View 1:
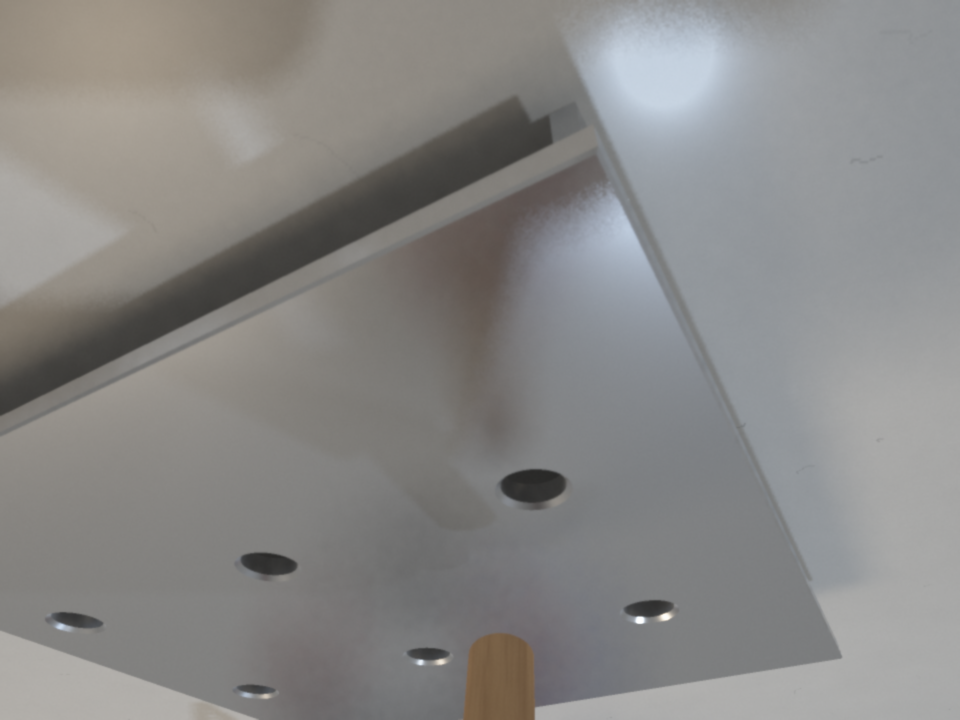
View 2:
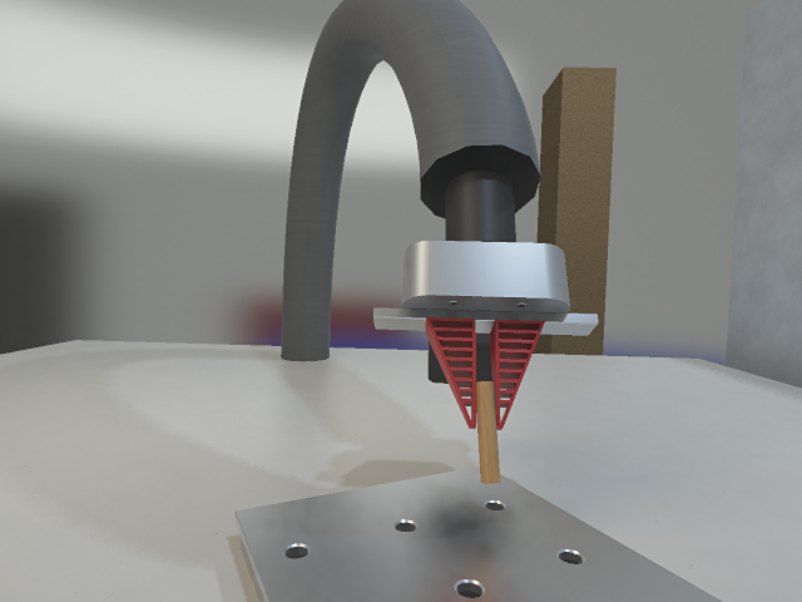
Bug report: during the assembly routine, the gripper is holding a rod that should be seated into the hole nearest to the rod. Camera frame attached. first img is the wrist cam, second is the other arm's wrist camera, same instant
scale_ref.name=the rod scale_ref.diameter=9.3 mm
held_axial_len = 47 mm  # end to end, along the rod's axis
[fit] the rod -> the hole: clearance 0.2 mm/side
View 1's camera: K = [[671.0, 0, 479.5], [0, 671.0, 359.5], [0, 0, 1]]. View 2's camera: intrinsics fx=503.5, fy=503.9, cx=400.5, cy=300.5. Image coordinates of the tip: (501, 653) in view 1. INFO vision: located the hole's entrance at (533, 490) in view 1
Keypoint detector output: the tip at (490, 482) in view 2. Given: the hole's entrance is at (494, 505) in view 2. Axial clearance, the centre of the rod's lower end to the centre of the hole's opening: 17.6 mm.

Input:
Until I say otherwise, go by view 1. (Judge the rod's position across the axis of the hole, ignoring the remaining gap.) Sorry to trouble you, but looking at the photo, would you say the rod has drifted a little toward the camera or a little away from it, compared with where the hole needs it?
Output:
away
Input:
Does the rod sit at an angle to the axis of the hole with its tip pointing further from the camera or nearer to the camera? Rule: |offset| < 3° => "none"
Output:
further
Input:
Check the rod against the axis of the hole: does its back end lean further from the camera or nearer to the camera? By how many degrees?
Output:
nearer, 21°
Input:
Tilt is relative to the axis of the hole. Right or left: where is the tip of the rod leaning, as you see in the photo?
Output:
right
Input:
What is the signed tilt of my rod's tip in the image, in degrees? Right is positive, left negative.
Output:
2°
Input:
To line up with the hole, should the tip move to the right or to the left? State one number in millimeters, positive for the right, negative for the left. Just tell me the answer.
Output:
5.6
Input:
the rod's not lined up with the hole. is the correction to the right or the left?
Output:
to the right
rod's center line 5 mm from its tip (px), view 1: (500, 684)
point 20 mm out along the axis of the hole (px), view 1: (542, 630)
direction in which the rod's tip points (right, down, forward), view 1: [0.05, -0.44, 0.89]
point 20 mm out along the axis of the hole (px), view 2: (496, 466)
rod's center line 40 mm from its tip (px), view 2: (484, 397)
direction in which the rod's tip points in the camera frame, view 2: [0.02, 0.95, -0.32]
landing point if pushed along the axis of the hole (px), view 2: (489, 519)
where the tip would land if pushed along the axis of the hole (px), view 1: (498, 540)
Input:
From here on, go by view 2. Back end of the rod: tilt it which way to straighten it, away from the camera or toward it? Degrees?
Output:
Toward the camera, 21°
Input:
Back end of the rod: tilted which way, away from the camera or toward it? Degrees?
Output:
Away from the camera, 21°
